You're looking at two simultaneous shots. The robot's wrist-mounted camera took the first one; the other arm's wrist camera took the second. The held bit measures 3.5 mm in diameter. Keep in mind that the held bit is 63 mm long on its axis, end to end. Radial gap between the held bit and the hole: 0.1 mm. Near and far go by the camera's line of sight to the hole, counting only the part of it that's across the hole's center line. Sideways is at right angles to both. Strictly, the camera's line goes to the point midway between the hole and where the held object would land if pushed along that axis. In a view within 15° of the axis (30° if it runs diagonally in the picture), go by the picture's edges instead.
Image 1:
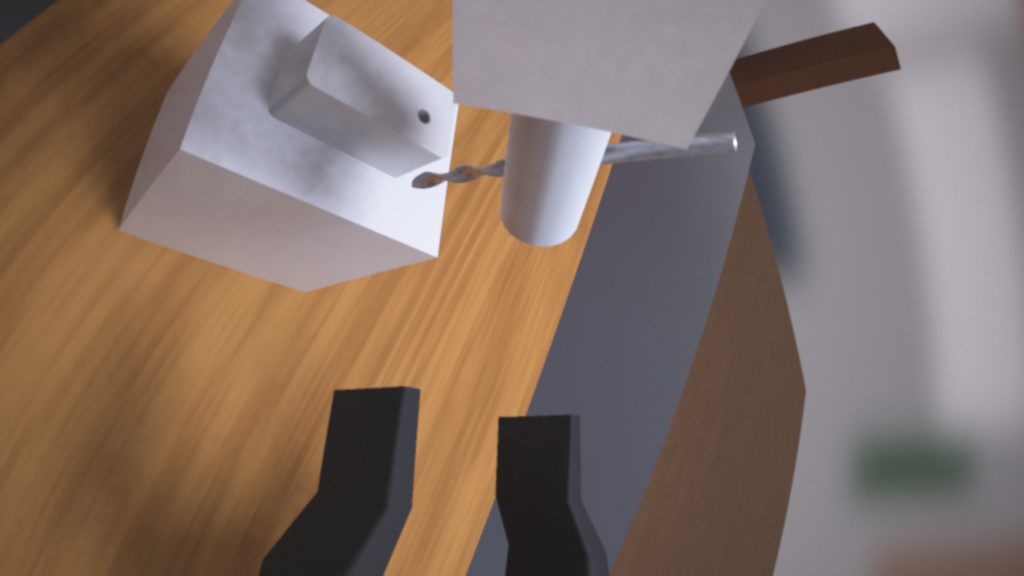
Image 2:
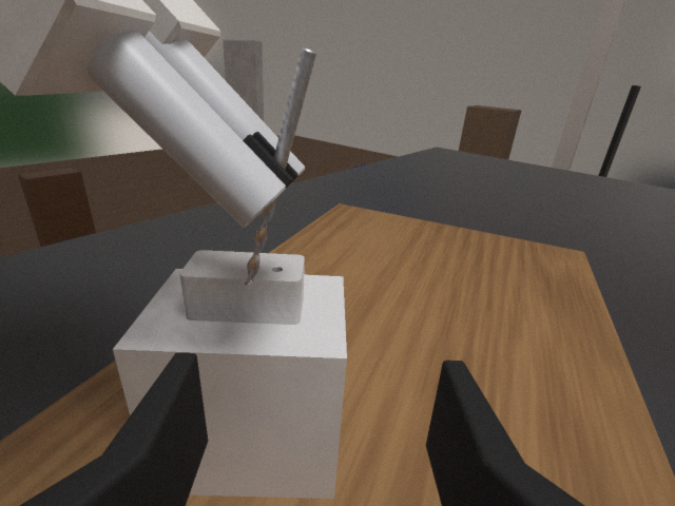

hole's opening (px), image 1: [424, 116]
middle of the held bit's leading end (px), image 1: [415, 181]
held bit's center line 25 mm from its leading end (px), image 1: [526, 164]
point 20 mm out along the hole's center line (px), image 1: [486, 85]
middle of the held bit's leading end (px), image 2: [248, 282]
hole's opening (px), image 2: [277, 268]
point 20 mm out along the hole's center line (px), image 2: [276, 216]
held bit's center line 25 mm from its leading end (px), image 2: [268, 205]
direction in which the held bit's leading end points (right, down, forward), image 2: [-0.31, 0.84, 0.44]
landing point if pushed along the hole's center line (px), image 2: [249, 304]
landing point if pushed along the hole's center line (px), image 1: [392, 191]

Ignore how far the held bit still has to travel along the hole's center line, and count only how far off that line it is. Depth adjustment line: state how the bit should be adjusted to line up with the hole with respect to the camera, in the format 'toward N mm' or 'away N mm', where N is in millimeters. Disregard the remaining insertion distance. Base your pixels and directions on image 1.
away 20 mm

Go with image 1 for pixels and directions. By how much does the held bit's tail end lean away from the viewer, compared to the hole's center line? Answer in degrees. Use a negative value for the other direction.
10

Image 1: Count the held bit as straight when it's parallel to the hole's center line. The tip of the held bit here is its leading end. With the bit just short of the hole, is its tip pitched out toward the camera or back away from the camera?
Out toward the camera

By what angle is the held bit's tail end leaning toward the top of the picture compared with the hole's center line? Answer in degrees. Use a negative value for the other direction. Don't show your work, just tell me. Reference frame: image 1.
-11

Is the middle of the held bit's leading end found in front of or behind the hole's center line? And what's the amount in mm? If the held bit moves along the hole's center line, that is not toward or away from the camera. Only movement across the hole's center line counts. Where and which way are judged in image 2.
21 mm in front

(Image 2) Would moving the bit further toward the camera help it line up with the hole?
No
